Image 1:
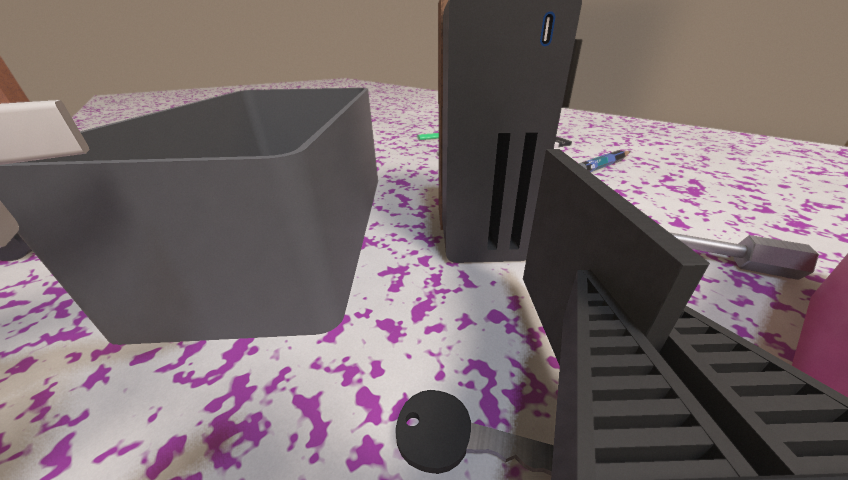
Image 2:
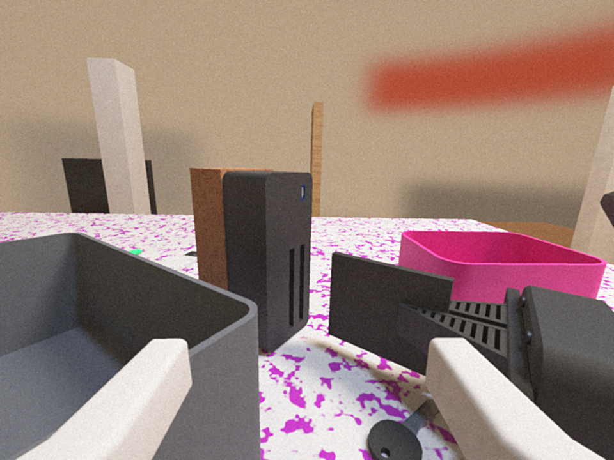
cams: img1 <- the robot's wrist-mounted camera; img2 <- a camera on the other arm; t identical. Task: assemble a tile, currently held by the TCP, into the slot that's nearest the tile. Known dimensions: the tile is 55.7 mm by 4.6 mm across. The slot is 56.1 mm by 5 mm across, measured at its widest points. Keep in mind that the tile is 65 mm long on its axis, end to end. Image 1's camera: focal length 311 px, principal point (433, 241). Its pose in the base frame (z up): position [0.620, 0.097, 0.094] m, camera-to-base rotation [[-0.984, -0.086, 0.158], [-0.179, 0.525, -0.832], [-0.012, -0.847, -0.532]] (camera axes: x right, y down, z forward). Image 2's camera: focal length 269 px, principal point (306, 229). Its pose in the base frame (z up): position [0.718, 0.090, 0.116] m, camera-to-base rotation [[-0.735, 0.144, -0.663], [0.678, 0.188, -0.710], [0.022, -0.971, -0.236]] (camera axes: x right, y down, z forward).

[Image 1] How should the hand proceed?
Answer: It's lined up and straight, so guide it straight in.
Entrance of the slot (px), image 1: (522, 197)
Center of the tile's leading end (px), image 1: (538, 221)
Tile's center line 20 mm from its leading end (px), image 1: (557, 250)
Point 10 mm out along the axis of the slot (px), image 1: (528, 206)
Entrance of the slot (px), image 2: (301, 284)
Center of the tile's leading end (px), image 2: (331, 293)
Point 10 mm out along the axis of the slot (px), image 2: (313, 288)
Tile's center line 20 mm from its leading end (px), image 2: (360, 303)
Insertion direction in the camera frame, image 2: [-0.81, -0.15, 0.56]
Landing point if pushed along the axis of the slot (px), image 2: (301, 284)
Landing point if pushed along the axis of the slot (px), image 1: (522, 196)
